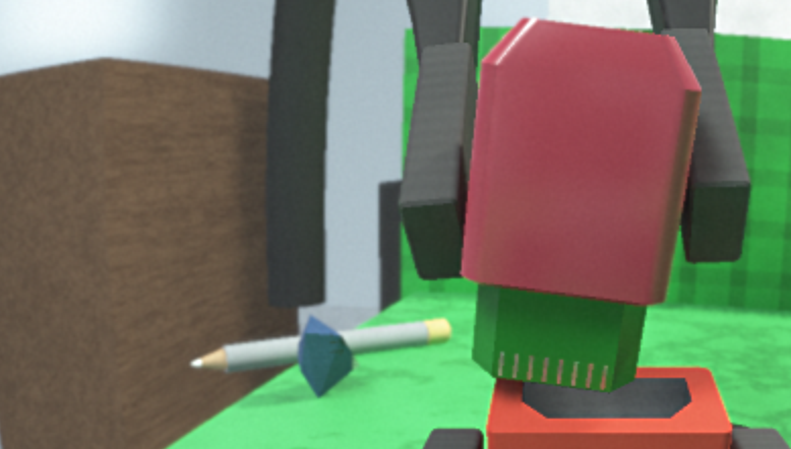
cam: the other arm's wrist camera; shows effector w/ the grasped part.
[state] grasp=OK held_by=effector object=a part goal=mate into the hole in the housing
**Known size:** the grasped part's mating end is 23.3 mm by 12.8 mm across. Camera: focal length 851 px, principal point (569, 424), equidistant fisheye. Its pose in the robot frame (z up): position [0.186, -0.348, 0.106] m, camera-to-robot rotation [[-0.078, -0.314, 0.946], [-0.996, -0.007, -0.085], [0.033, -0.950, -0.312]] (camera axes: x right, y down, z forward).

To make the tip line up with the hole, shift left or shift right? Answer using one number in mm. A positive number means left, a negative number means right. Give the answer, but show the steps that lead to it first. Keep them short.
Tip at (553, 367), hole at (606, 397)
Gap along the axis ≈ 3.2 mm
Pushed straight in, it lands at (553, 387)
Its miss has a component of 53.4 px left
Scale that way ≈ 7.05 px/mm
Offset = 53.4 / 7.05 = 7.6 mm
Answer: -7.6
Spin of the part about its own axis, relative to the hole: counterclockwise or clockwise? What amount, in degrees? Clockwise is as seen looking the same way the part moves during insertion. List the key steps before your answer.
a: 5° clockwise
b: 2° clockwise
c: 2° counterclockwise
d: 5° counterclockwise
Across its tip, its midline runs from (472, 356) to (634, 378)
Matched to the hole, that would run from (472, 358) to (634, 376)
So it's rolled about 2° clockwise
Answer: b
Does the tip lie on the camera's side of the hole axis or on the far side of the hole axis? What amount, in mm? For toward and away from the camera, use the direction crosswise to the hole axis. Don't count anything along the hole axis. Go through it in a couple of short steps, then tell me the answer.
Tip at (553, 367), hole at (606, 397)
Gap along the axis ≈ 3.2 mm
Pushed straight in, it lands at (553, 387)
Its miss has a component of 9.2 px away from the camera
Scale that way ≈ 2.94 px/mm
Offset = 9.2 / 2.94 = 3.1 mm
Answer: 3.1 mm to the far side
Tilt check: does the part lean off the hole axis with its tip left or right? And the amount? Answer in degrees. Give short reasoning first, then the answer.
Tip at (553, 367)
30 mm back along its center line: (580, 158)
If it were straight, that would be at (552, 156)
The difference has a component of 28.9 px right
At about 7.68 px/mm, that's 28.9 / 7.68 = 3.8 mm
Its back end leans asin(3.8 / 30) = 7° that way, so its tip points left
Answer: 7° left
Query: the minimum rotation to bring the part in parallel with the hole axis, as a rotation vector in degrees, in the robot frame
[-7, 1, -1]
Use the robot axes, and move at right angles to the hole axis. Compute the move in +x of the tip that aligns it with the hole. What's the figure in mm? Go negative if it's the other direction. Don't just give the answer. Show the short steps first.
Move right ≈ 7.6 mm, along [-0.09, -1.00, 0.03]
Move away from the camera ≈ -3.1 mm, along [0.98, -0.09, 0.15]
x: 7.6 × -0.09 + -3.1 × 0.98 = -3.7 mm
Answer: -3.7
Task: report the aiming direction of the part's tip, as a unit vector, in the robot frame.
[0.16, 0.08, -0.98]
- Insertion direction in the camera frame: [0.00, 0.89, 0.45]
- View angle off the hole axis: 65°
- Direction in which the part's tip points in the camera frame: [-0.13, 0.88, 0.45]
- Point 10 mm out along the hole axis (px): (608, 330)
